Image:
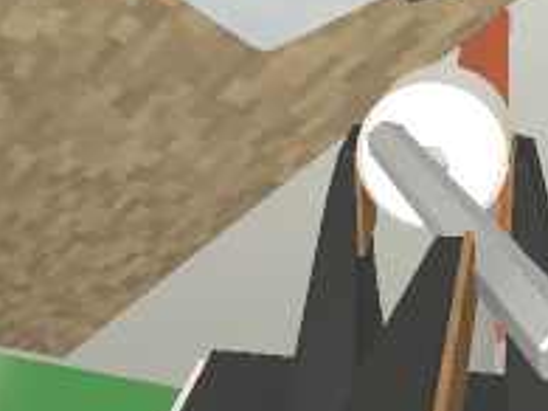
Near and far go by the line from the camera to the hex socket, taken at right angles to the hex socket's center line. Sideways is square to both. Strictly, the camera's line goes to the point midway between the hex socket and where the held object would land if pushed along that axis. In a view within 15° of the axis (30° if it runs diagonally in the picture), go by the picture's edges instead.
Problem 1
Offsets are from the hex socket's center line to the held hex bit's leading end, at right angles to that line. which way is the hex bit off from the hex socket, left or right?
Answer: left
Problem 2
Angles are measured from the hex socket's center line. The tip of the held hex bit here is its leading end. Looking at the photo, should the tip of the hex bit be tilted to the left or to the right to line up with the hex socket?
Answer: To the right.
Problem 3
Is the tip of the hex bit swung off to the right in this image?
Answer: No.
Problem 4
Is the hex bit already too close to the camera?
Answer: Yes
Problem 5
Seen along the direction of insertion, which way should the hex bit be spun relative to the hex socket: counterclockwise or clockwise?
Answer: It should be spun counterclockwise.
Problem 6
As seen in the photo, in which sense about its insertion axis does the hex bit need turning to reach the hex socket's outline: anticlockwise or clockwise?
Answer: anticlockwise
